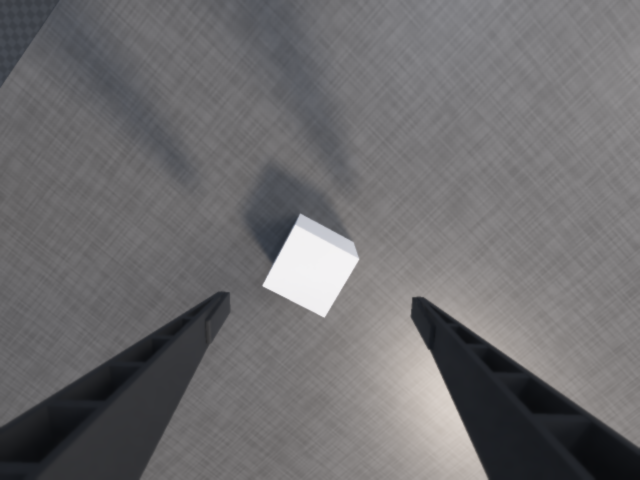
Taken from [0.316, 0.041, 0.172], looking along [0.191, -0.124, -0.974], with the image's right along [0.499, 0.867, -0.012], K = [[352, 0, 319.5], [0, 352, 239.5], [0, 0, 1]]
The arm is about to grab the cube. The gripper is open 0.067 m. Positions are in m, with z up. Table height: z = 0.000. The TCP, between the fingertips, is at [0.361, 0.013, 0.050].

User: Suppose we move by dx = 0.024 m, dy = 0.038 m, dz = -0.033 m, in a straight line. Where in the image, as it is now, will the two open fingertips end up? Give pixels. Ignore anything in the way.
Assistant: [345, 277] and [491, 281]

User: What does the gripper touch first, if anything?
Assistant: The cube

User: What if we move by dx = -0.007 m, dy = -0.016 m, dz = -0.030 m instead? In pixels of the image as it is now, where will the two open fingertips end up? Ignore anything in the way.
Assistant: [210, 279] and [357, 283]

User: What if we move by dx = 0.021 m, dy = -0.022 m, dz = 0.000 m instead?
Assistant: [213, 370] and [384, 375]
